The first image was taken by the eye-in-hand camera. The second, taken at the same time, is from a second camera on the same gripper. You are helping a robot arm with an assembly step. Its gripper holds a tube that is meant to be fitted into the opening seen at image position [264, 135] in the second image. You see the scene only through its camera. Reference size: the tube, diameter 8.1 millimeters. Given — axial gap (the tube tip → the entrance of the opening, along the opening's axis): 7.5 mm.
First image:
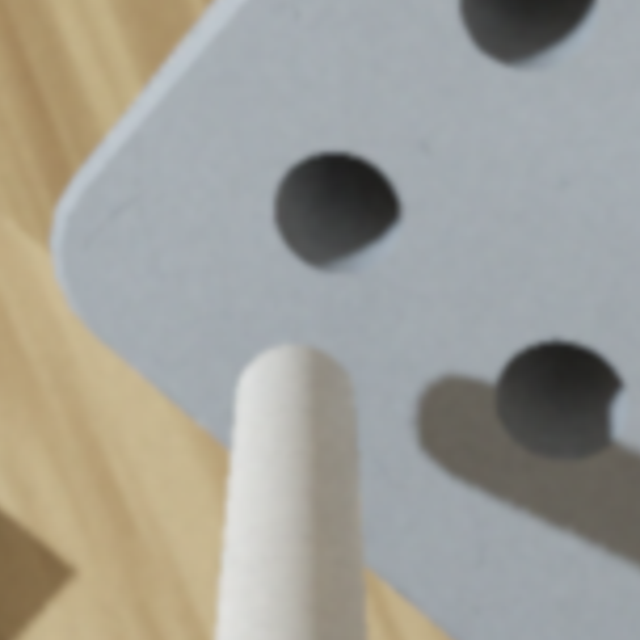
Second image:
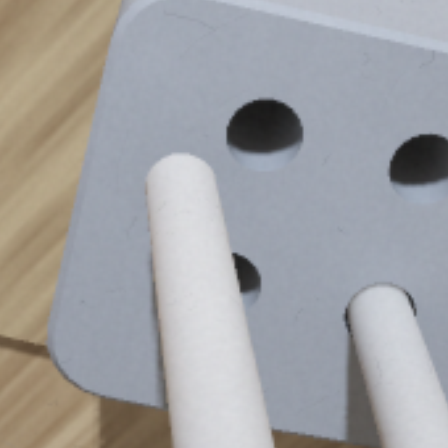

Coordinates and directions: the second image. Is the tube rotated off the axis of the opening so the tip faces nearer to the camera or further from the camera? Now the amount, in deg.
Nearer, 8 deg
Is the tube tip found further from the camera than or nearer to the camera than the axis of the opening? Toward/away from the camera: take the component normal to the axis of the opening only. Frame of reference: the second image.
Further
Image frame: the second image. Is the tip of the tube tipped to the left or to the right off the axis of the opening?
Left
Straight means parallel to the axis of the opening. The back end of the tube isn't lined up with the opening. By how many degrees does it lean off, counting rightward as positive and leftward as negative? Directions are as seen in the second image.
+4°
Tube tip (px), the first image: [296, 394]
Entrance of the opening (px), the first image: [337, 213]
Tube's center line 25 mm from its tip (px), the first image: [293, 588]
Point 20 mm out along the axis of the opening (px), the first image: [290, 331]
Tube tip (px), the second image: [179, 181]
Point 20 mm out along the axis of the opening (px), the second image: [276, 197]
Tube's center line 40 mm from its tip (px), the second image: [216, 402]
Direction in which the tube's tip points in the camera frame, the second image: [-0.08, -0.30, 0.95]
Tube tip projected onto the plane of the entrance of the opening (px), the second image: [180, 159]
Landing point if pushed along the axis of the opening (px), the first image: [313, 347]
